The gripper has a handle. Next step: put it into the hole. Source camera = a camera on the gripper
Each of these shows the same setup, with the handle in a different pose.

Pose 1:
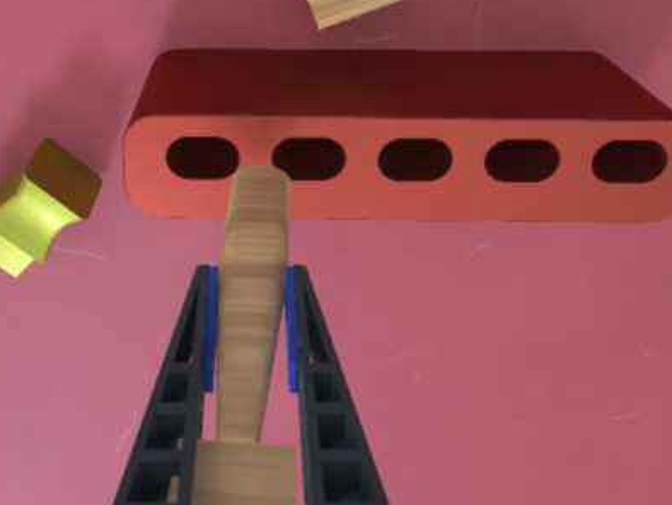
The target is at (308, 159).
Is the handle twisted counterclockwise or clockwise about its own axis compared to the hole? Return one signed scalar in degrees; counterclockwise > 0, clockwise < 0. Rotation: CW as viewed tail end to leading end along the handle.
0
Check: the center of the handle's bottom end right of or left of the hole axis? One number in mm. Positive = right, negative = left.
-13.0
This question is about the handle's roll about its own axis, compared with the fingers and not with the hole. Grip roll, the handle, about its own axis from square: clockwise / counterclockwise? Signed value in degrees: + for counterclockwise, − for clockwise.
0
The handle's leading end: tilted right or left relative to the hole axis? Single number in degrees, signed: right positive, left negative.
+3
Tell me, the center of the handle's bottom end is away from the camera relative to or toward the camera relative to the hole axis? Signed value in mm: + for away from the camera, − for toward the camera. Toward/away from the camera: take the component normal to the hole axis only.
-1.2
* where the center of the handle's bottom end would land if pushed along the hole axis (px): (261, 157)

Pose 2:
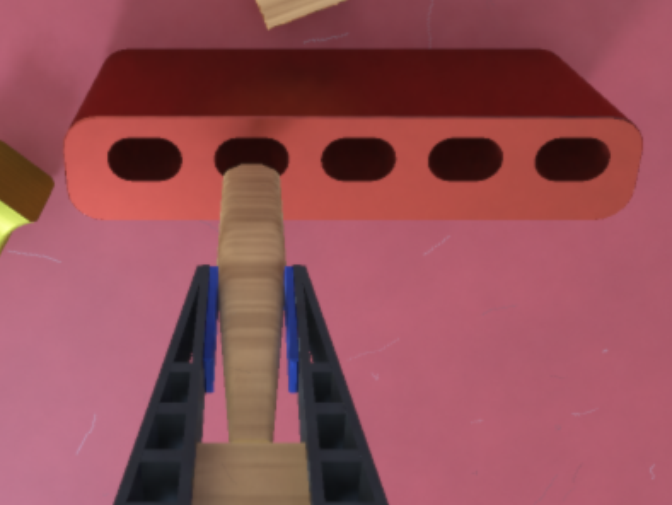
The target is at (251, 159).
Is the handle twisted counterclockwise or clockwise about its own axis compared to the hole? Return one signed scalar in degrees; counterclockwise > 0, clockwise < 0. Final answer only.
0
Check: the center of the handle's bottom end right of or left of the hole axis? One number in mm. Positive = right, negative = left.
0.0
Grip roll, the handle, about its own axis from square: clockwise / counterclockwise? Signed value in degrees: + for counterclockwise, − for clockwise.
0
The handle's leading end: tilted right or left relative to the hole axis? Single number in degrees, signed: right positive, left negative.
0
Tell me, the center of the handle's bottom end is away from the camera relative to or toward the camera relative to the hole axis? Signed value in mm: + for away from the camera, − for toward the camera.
0.0
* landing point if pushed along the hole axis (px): (251, 159)

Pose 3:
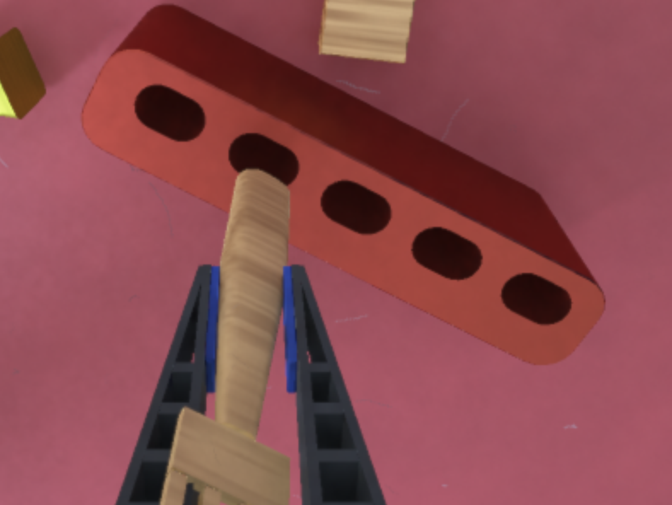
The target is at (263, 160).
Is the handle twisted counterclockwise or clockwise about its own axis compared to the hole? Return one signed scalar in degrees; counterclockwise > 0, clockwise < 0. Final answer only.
0
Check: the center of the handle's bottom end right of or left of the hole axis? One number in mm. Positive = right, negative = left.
+0.7
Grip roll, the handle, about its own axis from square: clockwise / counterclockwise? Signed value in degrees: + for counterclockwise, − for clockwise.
-27
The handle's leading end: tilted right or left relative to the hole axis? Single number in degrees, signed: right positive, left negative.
0
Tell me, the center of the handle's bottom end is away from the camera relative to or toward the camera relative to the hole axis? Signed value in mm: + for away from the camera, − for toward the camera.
+1.0
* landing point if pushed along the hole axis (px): (265, 164)

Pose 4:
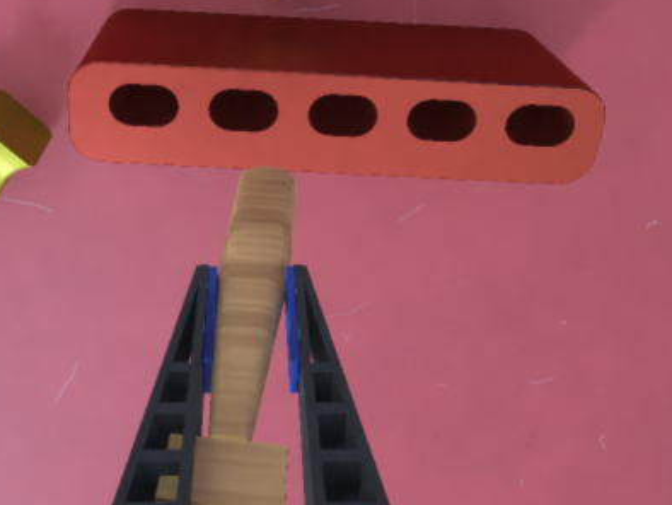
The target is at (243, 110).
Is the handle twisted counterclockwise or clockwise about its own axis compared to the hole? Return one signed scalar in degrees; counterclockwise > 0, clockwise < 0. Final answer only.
+3
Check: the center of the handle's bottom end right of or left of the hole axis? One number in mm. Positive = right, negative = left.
+7.0
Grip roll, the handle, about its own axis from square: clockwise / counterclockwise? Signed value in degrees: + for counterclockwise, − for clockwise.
0
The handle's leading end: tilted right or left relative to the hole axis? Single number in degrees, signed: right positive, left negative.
+6
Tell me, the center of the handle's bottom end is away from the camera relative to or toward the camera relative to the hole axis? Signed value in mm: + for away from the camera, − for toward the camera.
+7.3
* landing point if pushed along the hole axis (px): (267, 132)
